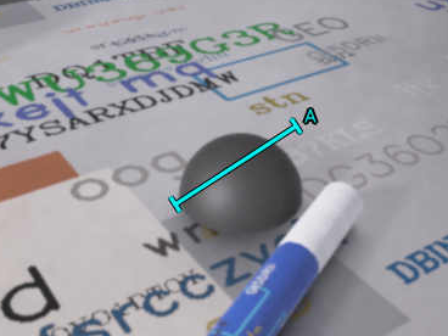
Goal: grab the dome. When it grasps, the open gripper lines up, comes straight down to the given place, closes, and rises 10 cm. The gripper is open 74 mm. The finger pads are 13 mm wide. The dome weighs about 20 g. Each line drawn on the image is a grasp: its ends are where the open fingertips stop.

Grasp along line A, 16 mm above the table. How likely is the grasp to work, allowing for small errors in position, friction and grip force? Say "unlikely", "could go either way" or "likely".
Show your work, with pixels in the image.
Open fingertips: (175, 204) and (296, 126)
Way in: clear.
The fingers overlap it by 9 mm from their tips.
They meet a corner or a slope.
That's too steep for friction to hold.
Answer: unlikely
